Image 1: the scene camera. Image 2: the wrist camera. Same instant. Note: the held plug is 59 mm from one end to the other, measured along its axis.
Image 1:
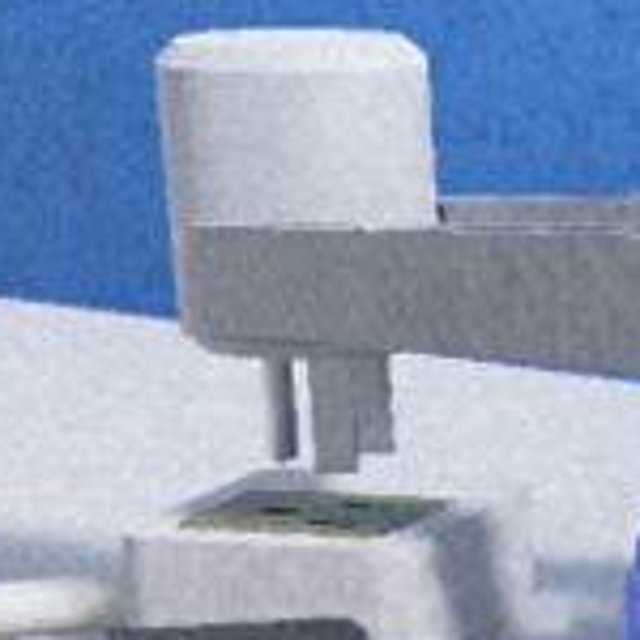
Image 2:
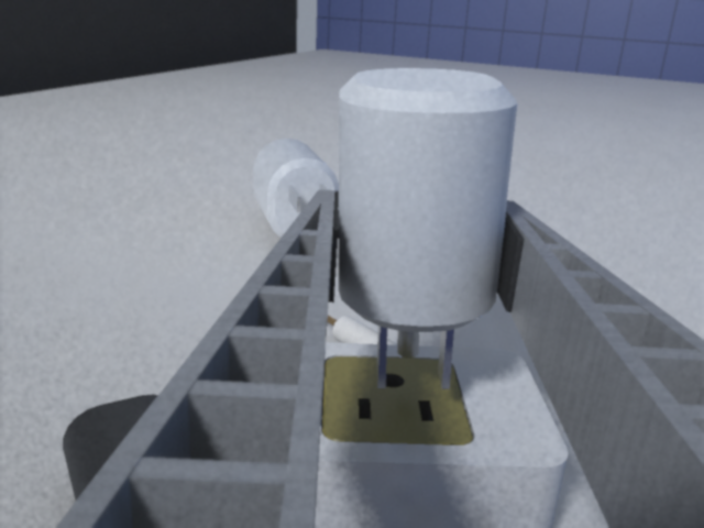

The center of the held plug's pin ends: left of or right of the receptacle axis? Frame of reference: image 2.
Right

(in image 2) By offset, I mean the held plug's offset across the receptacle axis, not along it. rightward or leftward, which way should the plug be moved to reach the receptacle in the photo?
leftward

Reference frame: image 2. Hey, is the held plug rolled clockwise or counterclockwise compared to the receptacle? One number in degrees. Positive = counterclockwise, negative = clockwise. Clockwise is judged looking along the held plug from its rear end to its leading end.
0

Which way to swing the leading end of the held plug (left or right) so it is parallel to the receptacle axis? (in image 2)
Left

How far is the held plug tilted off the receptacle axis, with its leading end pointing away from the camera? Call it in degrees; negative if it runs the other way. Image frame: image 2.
0

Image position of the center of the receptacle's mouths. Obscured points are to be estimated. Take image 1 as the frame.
(316,513)

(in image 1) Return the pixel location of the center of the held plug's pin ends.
(322,461)

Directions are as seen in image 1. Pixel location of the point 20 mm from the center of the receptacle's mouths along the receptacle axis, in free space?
(307,373)

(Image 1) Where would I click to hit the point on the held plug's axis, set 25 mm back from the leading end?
(308,286)

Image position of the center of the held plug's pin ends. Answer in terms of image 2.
(410,368)

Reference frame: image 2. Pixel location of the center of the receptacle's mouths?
(393,395)

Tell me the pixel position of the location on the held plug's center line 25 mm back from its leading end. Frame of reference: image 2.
(416,257)

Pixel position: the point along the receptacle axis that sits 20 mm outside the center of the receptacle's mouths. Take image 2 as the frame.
(400,311)

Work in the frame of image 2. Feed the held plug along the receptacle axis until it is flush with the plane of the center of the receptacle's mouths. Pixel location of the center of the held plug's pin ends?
(407,396)

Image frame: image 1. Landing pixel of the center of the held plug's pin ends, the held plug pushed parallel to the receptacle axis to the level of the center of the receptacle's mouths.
(325,509)
